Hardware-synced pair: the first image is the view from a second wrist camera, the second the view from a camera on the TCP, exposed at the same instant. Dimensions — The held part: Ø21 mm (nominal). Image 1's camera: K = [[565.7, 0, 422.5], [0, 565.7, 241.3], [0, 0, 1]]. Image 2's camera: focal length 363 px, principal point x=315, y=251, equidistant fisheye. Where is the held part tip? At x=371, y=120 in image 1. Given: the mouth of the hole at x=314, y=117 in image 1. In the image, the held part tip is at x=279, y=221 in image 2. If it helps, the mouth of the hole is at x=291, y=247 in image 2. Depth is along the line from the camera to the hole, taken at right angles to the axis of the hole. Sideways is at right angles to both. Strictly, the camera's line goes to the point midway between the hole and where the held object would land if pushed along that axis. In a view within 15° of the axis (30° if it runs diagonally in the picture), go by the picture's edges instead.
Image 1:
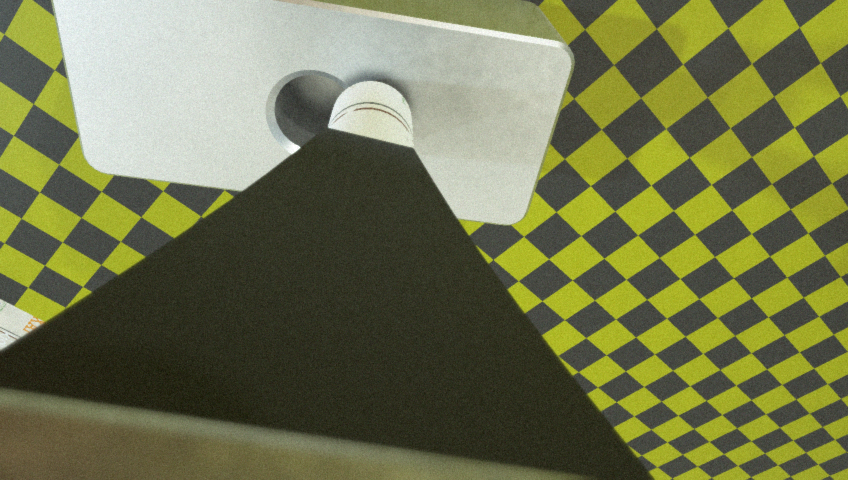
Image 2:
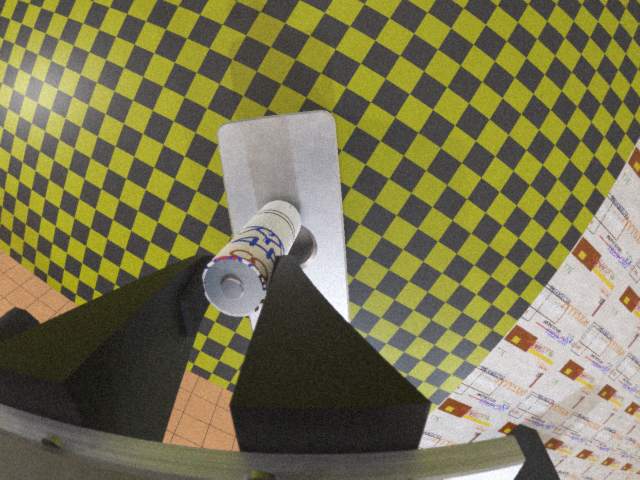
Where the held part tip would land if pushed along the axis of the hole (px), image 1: x=372, y=114
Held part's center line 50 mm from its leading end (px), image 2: x=250, y=262
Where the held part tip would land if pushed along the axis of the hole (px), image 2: x=280, y=218
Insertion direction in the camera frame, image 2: [0.04, -0.38, 0.93]
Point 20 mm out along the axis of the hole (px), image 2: x=286, y=263
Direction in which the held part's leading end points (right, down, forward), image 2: [0.11, -0.36, 0.92]
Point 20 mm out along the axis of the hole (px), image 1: x=302, y=150
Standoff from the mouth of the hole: 4.1 mm
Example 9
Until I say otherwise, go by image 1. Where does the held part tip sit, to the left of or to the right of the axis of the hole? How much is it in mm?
Right, 14.8 mm
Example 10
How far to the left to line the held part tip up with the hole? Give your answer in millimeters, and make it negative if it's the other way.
14.8
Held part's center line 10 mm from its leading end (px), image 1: x=370, y=134
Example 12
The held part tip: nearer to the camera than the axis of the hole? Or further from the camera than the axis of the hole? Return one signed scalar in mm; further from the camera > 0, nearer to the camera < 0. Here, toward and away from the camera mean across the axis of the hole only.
-5.6
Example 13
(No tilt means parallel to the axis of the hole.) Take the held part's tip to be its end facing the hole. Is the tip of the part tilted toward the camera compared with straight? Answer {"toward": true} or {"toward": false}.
{"toward": false}
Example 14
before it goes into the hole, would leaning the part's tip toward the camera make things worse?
no
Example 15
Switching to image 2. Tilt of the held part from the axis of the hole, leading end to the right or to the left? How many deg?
Right, 4 degrees
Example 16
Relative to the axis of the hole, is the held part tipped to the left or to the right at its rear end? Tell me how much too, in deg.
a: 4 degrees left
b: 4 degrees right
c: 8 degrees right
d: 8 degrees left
a
